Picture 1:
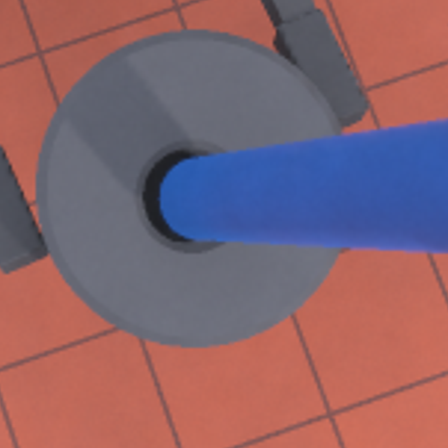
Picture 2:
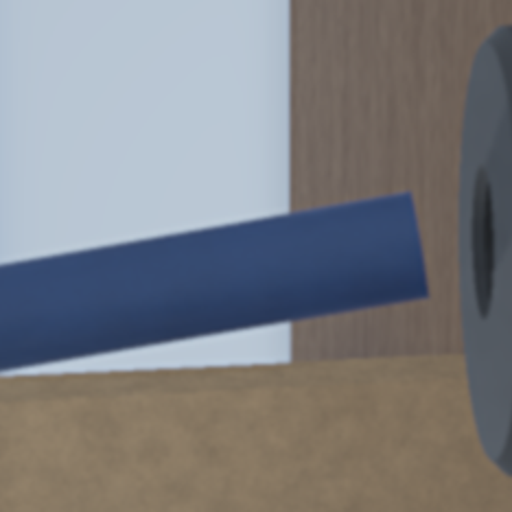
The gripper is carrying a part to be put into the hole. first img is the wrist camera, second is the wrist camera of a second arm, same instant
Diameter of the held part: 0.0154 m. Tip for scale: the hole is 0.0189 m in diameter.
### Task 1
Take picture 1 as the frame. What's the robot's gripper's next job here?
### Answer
Tilt the part's tail end 9.3° to the left, pivoting on its tip. Then push it straight in.

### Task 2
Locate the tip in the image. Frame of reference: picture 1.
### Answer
(199, 198)

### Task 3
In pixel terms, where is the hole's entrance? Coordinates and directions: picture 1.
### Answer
(192, 196)

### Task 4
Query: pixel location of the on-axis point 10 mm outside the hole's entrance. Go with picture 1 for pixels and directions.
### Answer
(198, 196)

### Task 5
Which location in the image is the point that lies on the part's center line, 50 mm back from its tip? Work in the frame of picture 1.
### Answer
(291, 194)

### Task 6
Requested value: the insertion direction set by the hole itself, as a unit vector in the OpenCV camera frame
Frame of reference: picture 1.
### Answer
[-0.09, -0.04, 1.00]

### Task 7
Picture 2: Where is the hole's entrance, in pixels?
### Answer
(482, 242)

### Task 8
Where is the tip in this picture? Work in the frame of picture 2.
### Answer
(420, 244)

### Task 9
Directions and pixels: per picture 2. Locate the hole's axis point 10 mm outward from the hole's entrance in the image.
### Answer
(411, 243)

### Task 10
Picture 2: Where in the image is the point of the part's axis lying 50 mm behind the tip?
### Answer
(75, 305)

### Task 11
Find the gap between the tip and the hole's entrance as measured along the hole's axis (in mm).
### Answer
9 mm

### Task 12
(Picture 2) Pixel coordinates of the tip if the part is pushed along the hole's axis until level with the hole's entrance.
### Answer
(481, 243)

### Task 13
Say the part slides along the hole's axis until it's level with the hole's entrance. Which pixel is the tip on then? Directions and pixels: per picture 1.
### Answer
(194, 198)

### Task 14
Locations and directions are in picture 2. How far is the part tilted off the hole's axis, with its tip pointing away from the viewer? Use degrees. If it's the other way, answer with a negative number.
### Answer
-3.1

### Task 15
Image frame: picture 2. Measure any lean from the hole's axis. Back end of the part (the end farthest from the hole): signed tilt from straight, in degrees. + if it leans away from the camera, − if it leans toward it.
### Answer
3.1°
